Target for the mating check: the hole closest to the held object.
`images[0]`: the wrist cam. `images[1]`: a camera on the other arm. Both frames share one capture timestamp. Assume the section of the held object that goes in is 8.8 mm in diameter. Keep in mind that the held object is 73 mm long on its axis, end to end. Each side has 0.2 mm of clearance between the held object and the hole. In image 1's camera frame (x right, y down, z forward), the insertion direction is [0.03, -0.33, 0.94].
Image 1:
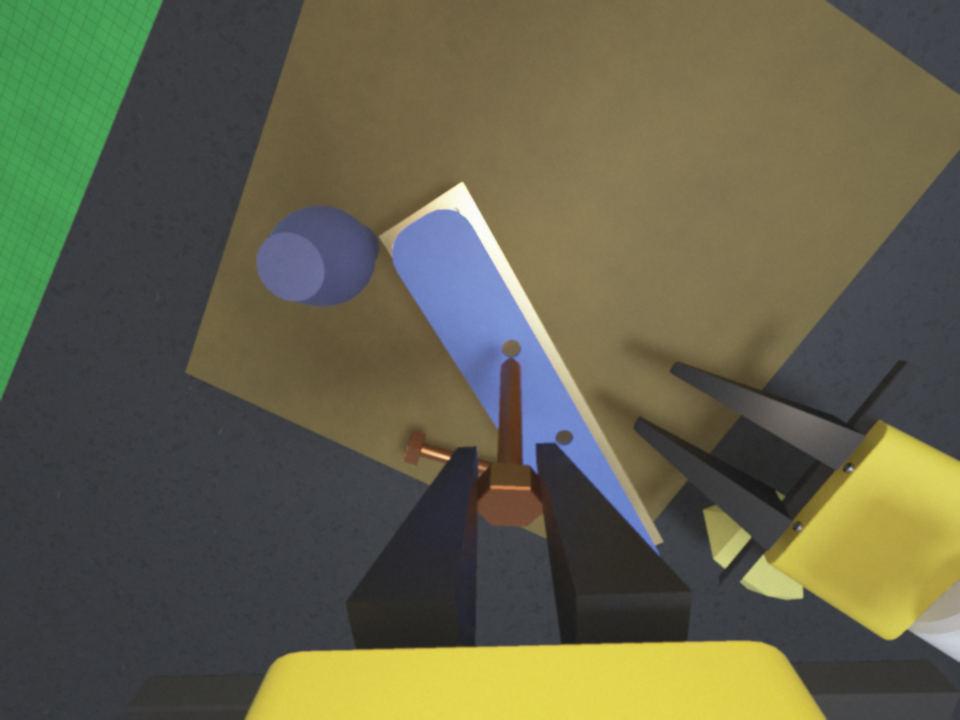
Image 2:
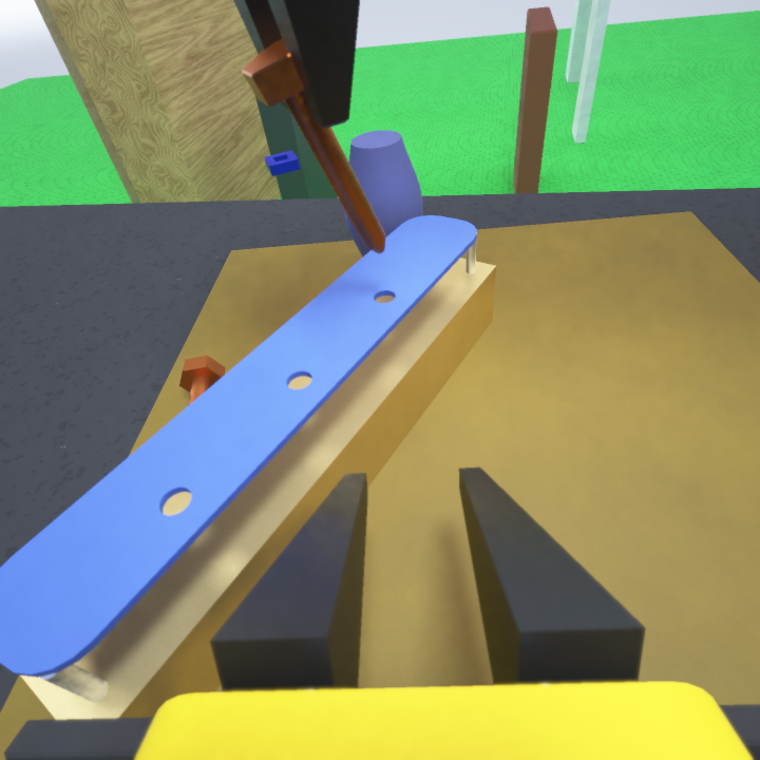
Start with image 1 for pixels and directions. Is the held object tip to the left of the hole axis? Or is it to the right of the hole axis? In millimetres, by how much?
0.9 mm left

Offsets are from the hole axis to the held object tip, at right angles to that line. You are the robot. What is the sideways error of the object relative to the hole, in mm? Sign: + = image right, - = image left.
-0.9 mm

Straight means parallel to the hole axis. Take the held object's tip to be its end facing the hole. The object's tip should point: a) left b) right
a

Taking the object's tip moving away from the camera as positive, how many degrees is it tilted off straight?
-18.4°

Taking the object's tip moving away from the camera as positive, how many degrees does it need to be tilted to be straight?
18.4°

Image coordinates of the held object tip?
(510, 360)

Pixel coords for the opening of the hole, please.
(511, 348)

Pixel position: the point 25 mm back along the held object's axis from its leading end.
(510, 400)

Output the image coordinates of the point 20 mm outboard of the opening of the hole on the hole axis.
(513, 362)

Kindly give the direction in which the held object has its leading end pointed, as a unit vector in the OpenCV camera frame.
[0.07, -0.62, 0.78]

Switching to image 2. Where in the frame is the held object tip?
(380, 250)

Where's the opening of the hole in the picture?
(384, 296)

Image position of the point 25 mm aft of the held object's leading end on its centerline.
(352, 196)

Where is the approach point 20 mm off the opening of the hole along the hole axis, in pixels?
(379, 253)

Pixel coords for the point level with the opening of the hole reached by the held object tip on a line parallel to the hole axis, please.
(386, 294)

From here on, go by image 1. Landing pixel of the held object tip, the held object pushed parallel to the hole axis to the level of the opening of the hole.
(509, 346)

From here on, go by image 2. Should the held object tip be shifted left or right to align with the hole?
Left

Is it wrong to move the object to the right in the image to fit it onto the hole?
Yes
